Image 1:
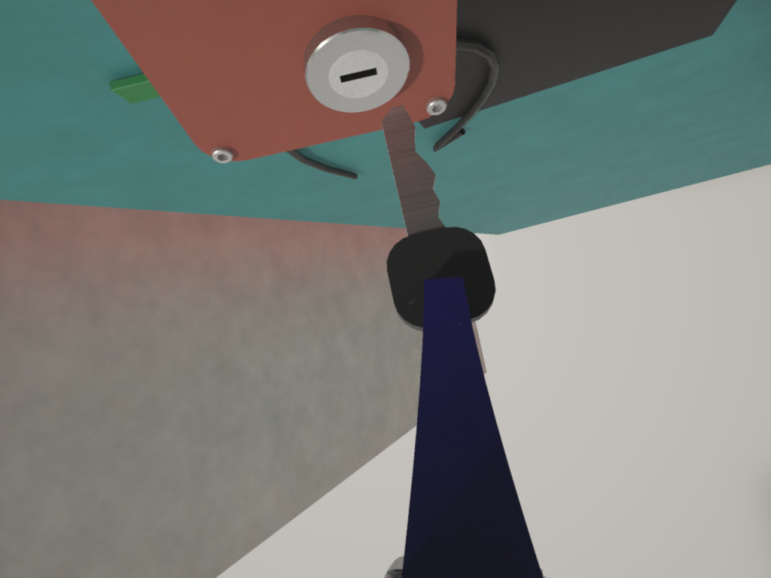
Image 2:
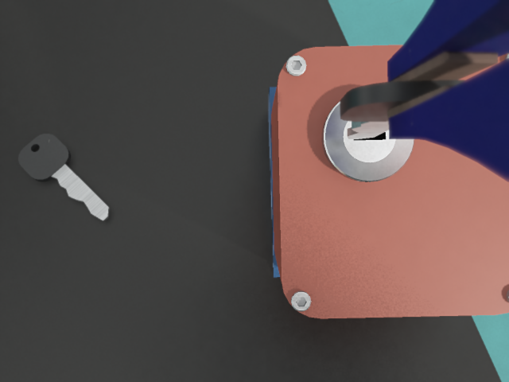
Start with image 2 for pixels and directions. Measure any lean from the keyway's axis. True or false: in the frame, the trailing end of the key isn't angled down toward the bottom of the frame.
True

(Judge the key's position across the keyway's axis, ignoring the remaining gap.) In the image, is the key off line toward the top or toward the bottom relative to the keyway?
Toward the bottom

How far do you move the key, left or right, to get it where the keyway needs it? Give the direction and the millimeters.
7.2 mm right

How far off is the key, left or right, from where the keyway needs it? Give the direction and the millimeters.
7.2 mm left
